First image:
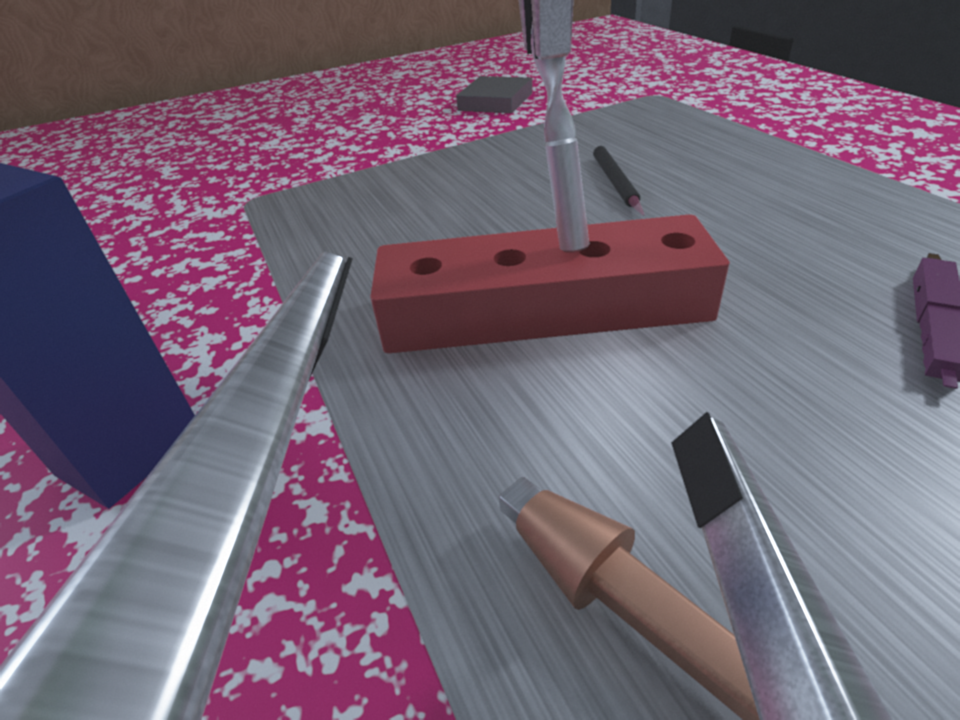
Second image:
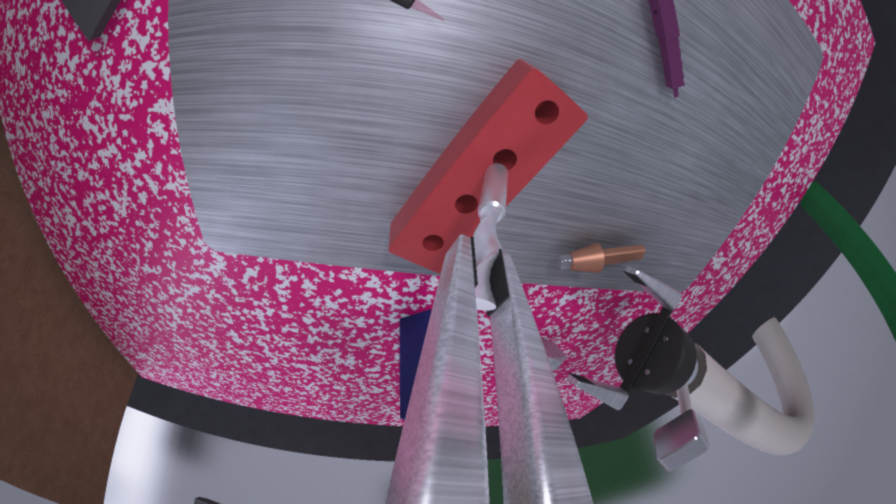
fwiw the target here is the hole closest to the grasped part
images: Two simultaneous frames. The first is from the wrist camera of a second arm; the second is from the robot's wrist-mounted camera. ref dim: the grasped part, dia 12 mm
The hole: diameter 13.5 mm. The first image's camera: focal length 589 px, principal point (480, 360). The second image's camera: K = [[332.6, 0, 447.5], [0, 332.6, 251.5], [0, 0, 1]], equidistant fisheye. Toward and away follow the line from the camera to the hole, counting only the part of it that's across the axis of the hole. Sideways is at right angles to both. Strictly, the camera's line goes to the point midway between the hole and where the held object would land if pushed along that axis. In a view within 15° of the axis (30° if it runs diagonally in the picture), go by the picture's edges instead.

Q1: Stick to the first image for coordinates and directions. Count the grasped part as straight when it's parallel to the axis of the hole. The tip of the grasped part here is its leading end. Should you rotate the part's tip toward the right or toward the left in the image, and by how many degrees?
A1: Toward the left, 9°

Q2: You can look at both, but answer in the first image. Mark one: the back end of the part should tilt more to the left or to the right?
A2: right

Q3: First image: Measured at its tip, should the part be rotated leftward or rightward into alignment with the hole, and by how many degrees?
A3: Leftward, 9°

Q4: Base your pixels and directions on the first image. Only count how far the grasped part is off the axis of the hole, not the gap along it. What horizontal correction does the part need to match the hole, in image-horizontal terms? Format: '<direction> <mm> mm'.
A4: right 8 mm

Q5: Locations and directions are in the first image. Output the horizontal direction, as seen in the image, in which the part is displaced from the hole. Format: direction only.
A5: left

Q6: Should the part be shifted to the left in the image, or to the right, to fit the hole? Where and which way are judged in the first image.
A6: It should be shifted to the right.

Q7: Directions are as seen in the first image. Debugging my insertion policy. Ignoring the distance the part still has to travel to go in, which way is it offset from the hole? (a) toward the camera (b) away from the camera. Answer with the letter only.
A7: a

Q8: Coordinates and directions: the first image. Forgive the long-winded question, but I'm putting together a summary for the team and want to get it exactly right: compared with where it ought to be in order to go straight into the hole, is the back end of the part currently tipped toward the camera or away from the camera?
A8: Away

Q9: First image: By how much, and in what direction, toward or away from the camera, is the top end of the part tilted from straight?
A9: 13° away from the camera
